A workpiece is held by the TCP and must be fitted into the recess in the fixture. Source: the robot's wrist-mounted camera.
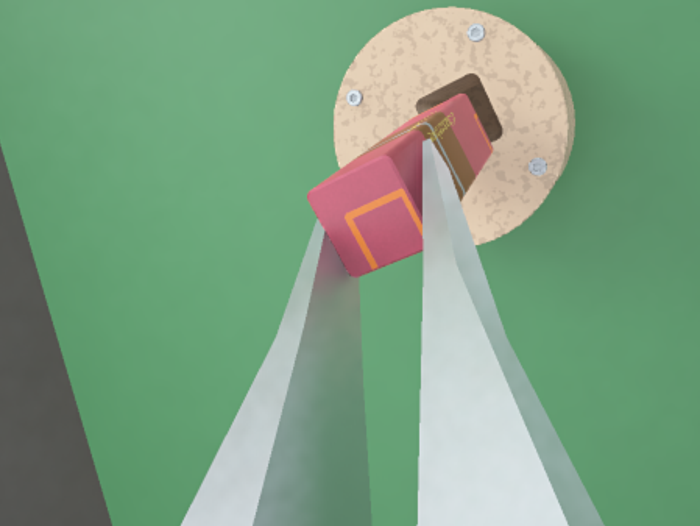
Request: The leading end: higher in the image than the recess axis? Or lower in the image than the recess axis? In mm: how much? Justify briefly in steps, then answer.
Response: Leading end at [450, 135], recess at [458, 118]
Gap along the axis ≈ 14.6 mm
Pushed straight in, it lands at [459, 134]
Its miss has a component of 15.5 px down in the image
Scale that way ≈ 2.69 px/mm
Offset = 15.5 / 2.69 = 5.8 mm
Answer: lower, 5.8 mm
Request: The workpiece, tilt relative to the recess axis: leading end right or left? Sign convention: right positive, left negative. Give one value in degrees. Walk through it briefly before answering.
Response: Leading end at [450, 135]
50 mm back along its center line: [413, 173]
If it were straight, that would be at [410, 143]
The difference has a component of 2.7 px right
At about 3.4 px/mm, that's 2.7 / 3.4 = 0.8 mm
Its tail end leans asin(0.8 / 50) = 1° that way, so its leading end points left
Answer: -1
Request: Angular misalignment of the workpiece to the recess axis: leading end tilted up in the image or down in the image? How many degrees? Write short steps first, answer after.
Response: Leading end at [450, 135]
50 mm back along its center line: [413, 173]
If it were straight, that would be at [410, 143]
The difference has a component of 30.0 px down in the image
At about 3.53 px/mm, that's 30.0 / 3.53 = 8.5 mm
Its tail end leans asin(8.5 / 50) = 10° that way, so its leading end points up in the image
Answer: up, 10°
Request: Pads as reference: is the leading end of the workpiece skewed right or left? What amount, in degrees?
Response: right, 7°
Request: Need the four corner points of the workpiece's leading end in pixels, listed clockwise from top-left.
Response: [409, 121], [464, 93], [493, 150], [437, 176]
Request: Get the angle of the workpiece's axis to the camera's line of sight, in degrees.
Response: 17°
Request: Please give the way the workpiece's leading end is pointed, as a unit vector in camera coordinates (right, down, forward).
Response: [0.32, -0.30, 0.90]
